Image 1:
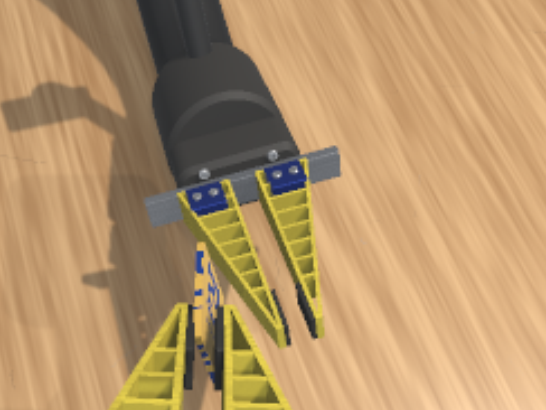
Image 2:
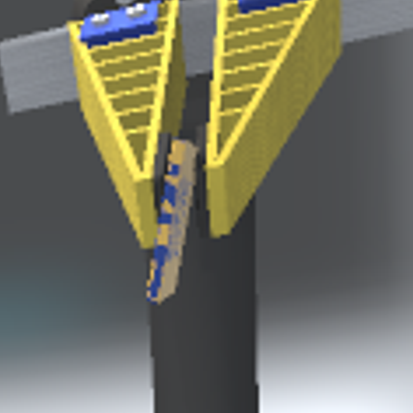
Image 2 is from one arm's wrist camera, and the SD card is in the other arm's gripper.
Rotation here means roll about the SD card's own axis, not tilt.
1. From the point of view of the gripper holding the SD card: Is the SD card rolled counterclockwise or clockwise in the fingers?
Counterclockwise
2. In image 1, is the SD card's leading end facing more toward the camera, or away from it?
Away
